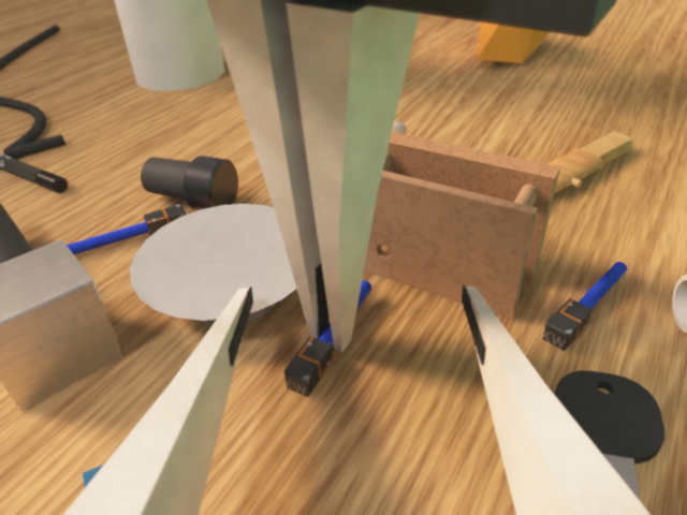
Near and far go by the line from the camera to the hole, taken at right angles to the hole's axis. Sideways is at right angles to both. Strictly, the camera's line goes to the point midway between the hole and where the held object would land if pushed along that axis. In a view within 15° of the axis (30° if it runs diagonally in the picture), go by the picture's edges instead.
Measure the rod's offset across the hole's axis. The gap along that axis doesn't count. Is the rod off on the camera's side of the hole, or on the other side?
the other side
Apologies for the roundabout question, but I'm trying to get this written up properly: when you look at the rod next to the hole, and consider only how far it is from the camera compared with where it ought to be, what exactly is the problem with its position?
It's too far from the camera
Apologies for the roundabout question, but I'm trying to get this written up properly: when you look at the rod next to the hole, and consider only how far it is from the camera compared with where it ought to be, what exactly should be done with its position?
Move it closer to the camera
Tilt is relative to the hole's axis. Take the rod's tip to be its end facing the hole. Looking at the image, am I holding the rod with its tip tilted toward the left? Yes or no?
Yes
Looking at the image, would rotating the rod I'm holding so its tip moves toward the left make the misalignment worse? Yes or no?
Yes
